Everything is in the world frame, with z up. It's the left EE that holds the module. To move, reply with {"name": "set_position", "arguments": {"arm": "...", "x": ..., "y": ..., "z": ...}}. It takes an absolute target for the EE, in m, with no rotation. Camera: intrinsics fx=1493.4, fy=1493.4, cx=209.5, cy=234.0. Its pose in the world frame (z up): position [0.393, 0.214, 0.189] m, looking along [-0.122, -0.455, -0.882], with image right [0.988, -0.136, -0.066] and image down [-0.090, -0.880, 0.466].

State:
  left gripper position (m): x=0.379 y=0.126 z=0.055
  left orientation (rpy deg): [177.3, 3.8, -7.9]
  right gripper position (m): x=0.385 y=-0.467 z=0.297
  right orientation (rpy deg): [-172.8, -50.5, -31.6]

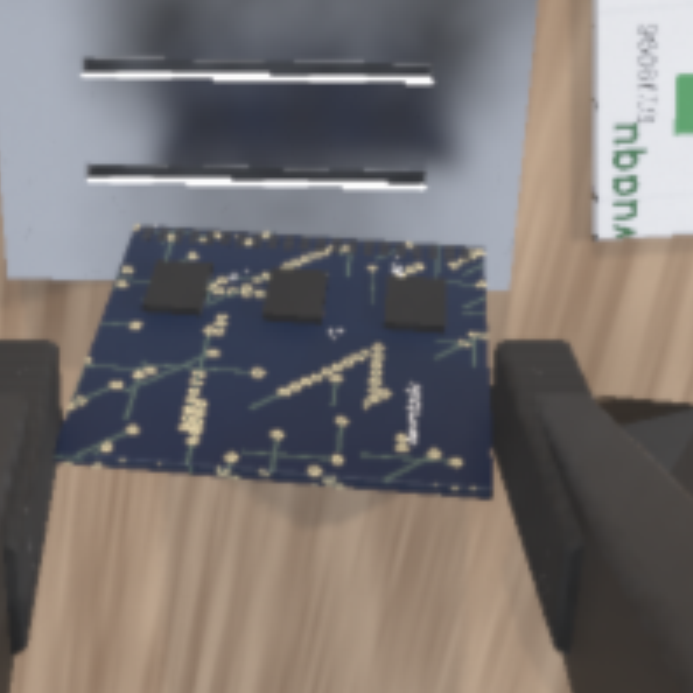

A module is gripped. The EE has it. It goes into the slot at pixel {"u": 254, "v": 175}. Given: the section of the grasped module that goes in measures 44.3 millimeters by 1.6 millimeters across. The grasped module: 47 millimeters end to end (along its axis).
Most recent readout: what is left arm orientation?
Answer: [177.3, 3.8, -7.9]
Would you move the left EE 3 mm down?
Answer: {"name": "set_position", "arguments": {"arm": "left", "x": 0.379, "y": 0.126, "z": 0.052}}
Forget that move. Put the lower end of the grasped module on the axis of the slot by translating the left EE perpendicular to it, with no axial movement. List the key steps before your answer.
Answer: Now at x=0.379 y=0.126 z=0.055
Move by x=-0.007 y=0.004 z=0.000
x: 0.379 - 0.007 = 0.372
y: 0.126 + 0.004 = 0.130
z: 0.055 + 0.000 = 0.055
Final answer: {"name": "set_position", "arguments": {"arm": "left", "x": 0.372, "y": 0.130, "z": 0.055}}
